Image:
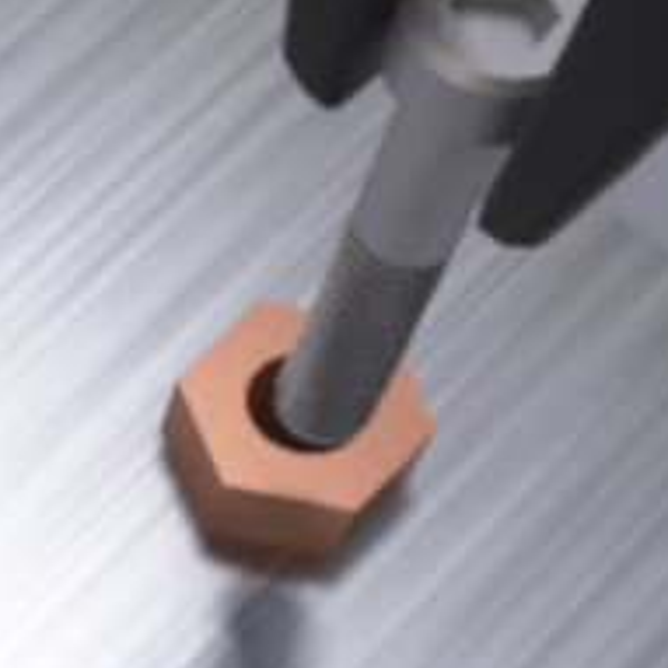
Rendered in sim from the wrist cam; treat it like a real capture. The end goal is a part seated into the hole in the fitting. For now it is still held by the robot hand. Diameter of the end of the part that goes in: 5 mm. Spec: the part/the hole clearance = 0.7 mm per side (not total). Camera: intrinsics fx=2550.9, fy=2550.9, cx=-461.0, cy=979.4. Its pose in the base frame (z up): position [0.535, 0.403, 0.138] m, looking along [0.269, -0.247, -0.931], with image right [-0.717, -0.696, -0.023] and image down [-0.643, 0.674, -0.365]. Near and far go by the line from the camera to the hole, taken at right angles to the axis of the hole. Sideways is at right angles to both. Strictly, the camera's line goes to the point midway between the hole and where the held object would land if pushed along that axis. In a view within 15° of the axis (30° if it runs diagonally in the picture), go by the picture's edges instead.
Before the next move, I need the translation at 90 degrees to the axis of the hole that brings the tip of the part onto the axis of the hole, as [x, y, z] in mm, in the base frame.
[2.2, -4.3, 0.0]
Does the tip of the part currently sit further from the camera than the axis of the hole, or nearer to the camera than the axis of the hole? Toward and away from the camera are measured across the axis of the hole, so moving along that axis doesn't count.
Nearer
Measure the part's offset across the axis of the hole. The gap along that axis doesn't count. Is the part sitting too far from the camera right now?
No
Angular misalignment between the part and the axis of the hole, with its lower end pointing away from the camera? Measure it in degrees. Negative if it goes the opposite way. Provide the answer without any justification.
0
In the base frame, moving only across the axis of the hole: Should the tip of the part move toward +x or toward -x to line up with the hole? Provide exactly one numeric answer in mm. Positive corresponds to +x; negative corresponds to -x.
+2
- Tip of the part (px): [323, 403]
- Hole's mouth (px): [305, 403]
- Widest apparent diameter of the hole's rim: 124 px
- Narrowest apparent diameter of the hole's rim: 101 px
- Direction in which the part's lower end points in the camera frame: [0.02, 0.36, 0.93]
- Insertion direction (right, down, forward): [0.02, 0.36, 0.93]
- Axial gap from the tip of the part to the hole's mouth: 7 mm
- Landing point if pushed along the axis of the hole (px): [288, 479]
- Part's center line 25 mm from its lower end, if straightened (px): [487, 45]
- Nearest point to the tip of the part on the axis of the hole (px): [340, 325]
